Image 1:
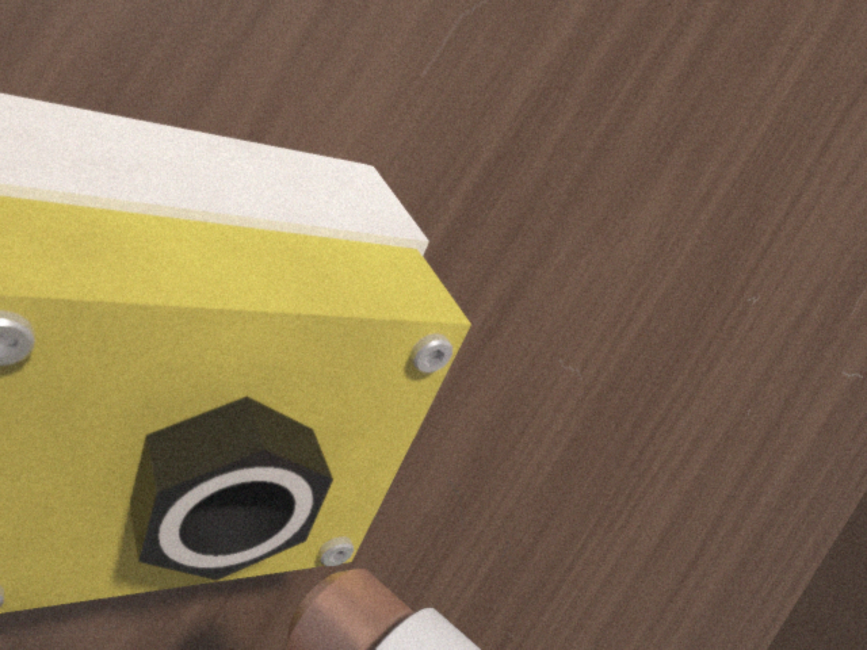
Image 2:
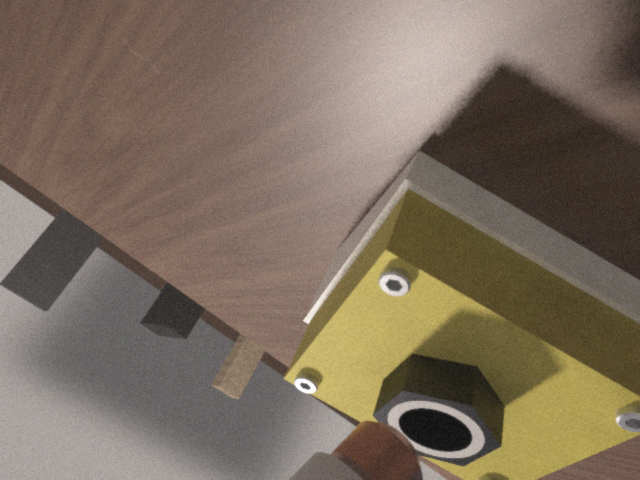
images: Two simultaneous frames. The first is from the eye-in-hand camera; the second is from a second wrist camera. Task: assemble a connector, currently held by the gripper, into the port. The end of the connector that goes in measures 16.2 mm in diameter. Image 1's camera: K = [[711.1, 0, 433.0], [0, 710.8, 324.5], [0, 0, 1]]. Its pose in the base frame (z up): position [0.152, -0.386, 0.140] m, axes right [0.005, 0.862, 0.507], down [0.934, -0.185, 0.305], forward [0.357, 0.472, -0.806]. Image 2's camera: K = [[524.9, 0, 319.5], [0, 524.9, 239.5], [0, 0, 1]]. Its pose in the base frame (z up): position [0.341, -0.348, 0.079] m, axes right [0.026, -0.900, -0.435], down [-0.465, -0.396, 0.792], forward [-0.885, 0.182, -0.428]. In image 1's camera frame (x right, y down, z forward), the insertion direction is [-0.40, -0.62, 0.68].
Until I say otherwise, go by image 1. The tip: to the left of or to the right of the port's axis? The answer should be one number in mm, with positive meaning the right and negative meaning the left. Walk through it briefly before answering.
Tip at [319, 605], port at [239, 519]
Gap along the axis ≈ 11.9 mm
Pushed straight in, it lands at [296, 538]
Its miss has a component of 49.6 px to the right
Scale that way ≈ 6.94 px/mm
Offset = 49.6 / 6.94 = 7.1 mm
So: 7.1
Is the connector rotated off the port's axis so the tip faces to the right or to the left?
Left
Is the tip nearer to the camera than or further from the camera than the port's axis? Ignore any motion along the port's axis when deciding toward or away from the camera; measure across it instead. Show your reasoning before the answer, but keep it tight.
Image 1: tip at [319, 605], port at [239, 519]
Image 2: tip at [396, 445], port at [434, 430]
Let g be the gap along the axis, d the offset away from image 1's camera, and s the offset to the right in image 1
s ≈ 7.2 mm
In image 1 it looks 15.4 mm out along the axis: 0.82 g + 0.58 d - 0.02 s = 15.4
In image 2 it looks 4.8 mm out along the axis: 0.86 g - 0.52 d - 0.02 s = 4.8
Solving: g = 11.8 mm, d = 10.1 mm
So: Further
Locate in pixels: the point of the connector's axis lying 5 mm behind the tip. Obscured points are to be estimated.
[342, 628]
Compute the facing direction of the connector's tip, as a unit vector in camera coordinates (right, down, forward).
[-0.74, -0.46, 0.48]
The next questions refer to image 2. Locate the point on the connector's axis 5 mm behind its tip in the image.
[380, 463]
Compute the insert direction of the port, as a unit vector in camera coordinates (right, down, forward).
[0.32, -0.62, 0.72]
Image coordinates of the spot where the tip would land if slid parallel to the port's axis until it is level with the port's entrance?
[407, 396]
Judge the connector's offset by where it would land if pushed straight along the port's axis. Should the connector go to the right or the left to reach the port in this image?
The right
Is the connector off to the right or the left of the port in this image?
The left
